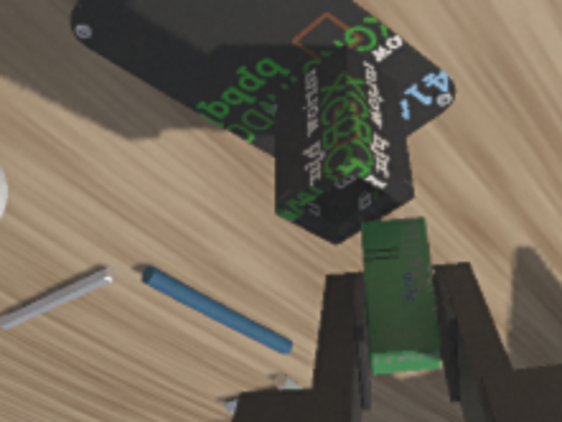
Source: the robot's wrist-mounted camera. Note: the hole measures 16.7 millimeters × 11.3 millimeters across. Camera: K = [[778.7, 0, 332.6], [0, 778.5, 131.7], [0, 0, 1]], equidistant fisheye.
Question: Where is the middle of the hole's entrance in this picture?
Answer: (344, 204)

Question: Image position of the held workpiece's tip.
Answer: (393, 229)

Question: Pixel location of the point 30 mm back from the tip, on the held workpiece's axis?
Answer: (404, 341)

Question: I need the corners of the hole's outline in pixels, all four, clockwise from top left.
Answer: (301, 211), (353, 177), (387, 197), (336, 230)

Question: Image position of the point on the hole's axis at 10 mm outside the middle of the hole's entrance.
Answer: (347, 240)

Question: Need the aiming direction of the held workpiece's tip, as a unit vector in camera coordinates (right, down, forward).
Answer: [-0.03, -0.75, 0.66]

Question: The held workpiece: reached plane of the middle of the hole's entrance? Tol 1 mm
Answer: yes

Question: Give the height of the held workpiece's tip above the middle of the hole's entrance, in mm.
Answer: 0.3 mm

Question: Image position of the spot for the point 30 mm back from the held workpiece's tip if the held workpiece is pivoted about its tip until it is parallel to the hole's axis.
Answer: (406, 340)

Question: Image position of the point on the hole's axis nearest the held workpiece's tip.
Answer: (344, 206)

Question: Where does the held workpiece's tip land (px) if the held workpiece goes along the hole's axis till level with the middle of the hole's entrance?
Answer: (393, 228)

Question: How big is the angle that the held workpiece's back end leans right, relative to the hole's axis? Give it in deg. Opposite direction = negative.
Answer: -1

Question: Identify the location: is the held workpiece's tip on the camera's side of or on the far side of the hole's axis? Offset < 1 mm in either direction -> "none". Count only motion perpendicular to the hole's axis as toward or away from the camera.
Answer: far side

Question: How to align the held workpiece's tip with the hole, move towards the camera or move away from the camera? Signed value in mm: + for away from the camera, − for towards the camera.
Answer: -11.2

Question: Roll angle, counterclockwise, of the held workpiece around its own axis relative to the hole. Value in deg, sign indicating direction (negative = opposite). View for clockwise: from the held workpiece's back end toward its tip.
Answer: -40

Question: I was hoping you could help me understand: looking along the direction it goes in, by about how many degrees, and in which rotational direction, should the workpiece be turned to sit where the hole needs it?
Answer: 40° counterclockwise
